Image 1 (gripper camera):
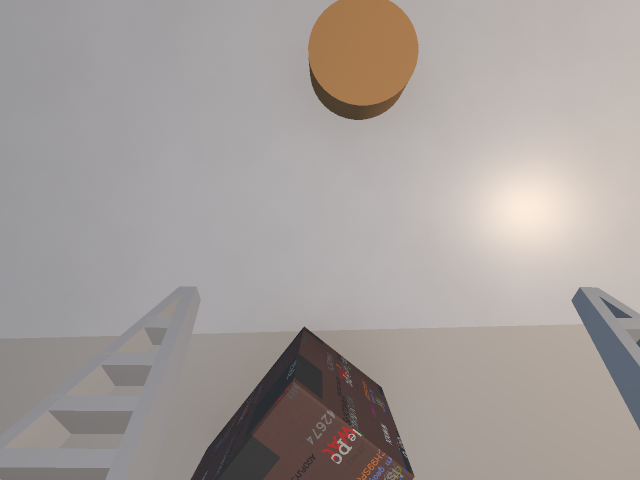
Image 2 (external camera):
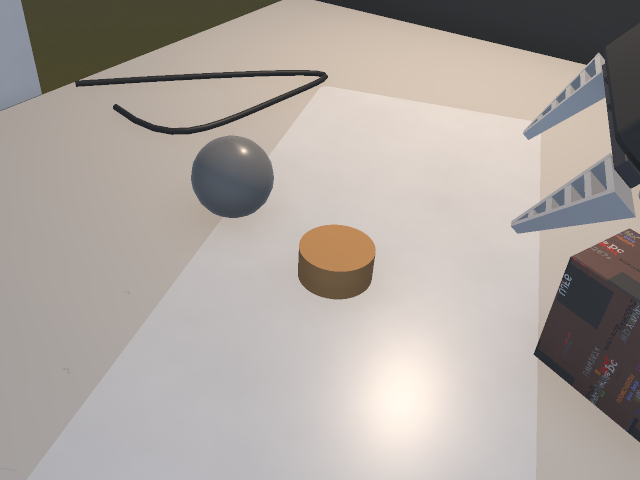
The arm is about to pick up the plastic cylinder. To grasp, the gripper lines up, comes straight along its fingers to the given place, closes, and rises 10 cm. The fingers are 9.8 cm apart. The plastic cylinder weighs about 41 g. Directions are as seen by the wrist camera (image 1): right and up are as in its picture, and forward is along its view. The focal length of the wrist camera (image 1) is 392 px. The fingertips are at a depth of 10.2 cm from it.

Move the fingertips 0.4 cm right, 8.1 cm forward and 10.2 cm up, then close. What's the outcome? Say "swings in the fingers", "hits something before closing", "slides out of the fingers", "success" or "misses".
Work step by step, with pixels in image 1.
Open fingertips: (260, 52) and (470, 51)
Their height above the table: 1.8 cm
Way in: clear.
The fingers overlap it by 0.9 cm from their tips.
Width at the pads: 4.9 cm
Once gripped, the pads press on it head-on.
Weight: about 41 g
Center of mass: (360, 61)
The pads can hold that.
Answer: success
